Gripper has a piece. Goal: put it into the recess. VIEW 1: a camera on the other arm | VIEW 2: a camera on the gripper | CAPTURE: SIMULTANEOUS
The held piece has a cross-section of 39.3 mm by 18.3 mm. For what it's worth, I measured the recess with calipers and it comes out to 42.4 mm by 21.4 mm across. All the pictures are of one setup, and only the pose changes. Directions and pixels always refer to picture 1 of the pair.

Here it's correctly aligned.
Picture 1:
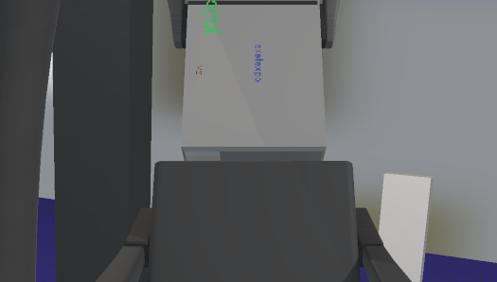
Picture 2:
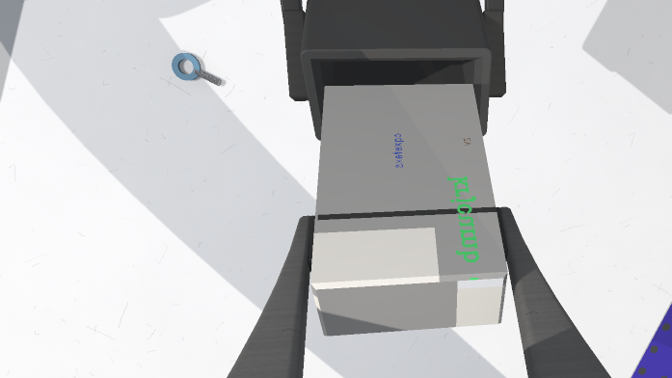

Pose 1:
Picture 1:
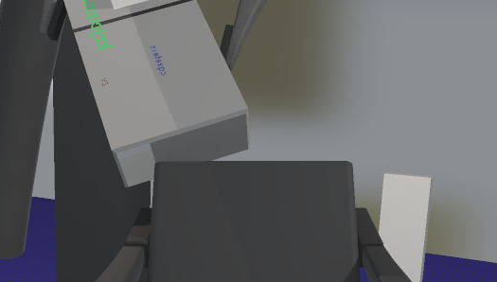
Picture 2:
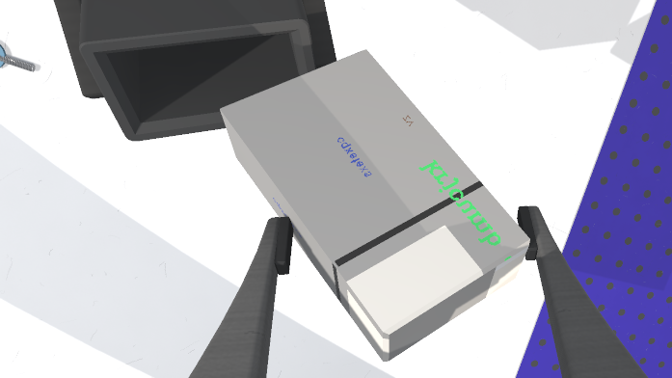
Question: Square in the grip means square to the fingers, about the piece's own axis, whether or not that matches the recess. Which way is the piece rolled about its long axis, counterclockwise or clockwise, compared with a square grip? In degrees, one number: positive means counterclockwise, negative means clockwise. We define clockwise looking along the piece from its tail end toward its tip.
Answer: -4

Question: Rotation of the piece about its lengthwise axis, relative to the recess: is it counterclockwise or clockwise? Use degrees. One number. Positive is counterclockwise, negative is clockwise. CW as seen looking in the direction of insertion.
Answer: 0

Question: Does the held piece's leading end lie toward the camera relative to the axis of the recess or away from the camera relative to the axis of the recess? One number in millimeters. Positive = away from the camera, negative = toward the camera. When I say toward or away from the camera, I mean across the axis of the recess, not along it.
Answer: 1.5

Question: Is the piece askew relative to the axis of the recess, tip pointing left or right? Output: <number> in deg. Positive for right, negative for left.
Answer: 20

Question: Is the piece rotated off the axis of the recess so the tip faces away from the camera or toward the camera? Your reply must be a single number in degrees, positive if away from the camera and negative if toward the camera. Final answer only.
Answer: -10
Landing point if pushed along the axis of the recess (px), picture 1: (184, 185)
